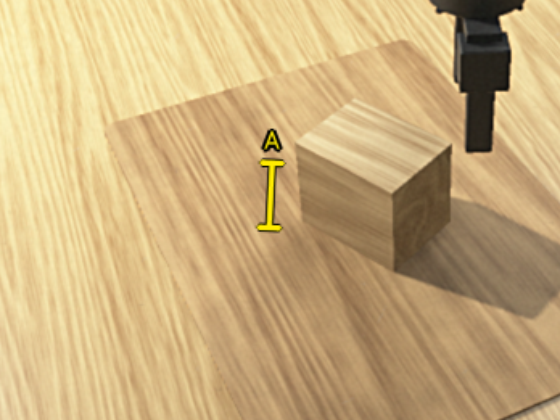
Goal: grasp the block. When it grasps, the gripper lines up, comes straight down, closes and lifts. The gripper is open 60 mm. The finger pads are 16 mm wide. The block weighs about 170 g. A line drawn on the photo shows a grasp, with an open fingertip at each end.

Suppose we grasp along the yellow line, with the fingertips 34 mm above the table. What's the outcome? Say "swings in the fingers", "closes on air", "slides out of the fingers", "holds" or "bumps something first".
closes on air
